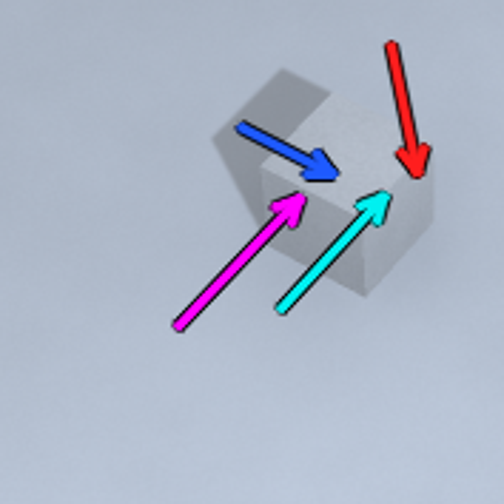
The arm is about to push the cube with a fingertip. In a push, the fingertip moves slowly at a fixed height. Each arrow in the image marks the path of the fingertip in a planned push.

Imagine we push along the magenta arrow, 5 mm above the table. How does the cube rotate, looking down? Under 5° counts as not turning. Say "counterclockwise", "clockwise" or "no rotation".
clockwise
